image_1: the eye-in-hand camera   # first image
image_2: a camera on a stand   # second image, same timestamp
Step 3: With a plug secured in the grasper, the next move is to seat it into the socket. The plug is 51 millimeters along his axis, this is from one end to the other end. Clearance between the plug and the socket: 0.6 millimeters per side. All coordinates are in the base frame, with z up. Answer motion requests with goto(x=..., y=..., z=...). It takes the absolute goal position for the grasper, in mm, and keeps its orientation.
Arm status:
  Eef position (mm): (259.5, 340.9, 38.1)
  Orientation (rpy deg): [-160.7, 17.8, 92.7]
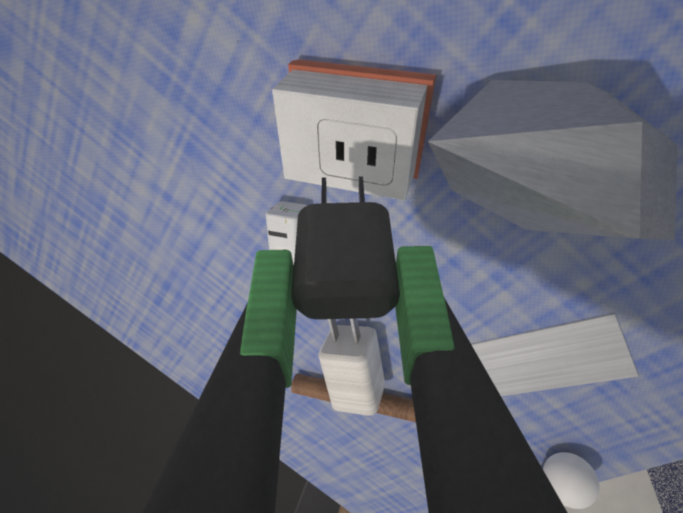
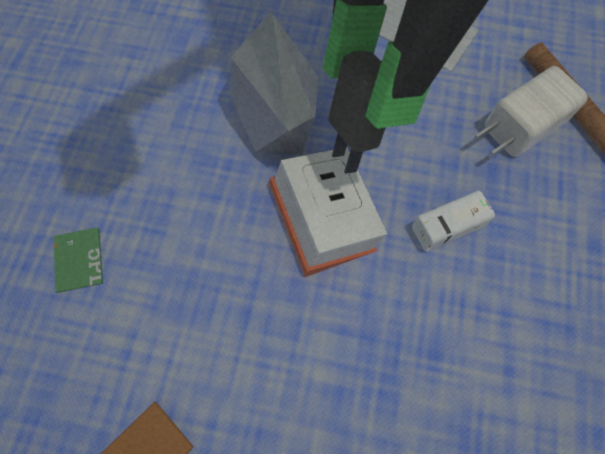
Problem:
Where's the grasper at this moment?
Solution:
(259.5, 340.9, 38.1)
